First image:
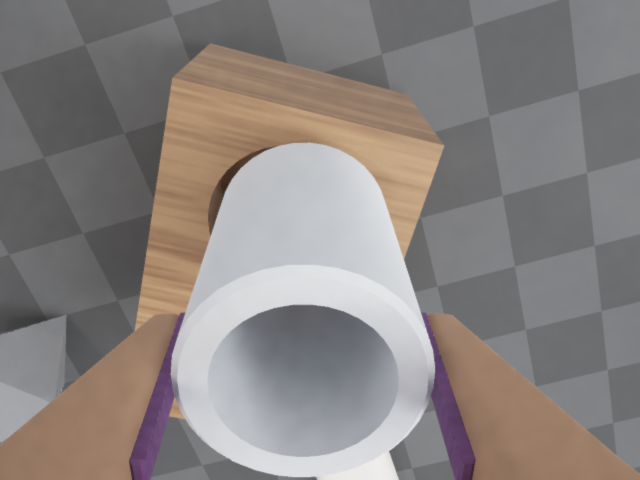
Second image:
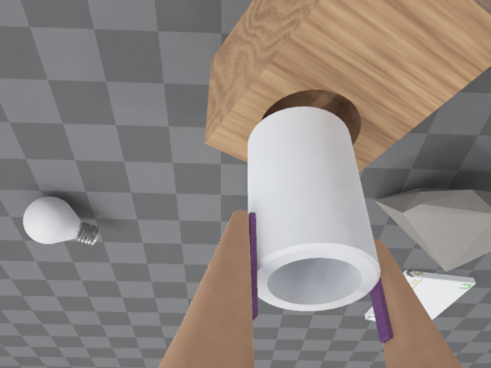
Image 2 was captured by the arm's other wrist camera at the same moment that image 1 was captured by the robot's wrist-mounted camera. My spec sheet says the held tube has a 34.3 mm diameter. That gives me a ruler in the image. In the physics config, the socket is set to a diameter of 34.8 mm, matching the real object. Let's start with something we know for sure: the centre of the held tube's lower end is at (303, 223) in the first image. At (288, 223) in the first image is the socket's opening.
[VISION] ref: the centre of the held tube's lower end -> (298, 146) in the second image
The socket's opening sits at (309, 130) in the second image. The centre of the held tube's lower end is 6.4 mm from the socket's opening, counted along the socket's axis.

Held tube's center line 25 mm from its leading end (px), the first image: (303, 284)
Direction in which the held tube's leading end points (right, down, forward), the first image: [-0.02, -0.44, 0.90]
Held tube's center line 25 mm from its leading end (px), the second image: (305, 205)
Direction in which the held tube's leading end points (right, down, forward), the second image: [0.00, -0.75, 0.66]
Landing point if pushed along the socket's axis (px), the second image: (297, 134)
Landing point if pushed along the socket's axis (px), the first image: (303, 211)
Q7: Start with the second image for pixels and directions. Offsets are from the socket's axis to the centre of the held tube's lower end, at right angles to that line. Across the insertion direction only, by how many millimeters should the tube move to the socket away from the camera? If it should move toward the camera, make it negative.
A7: -0.6 mm
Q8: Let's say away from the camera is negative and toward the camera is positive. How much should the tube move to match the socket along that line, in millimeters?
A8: +0.6 mm
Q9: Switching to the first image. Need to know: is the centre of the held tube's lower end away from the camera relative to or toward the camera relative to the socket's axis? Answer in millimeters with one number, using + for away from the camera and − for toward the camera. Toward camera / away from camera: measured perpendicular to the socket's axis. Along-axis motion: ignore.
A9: -2.8
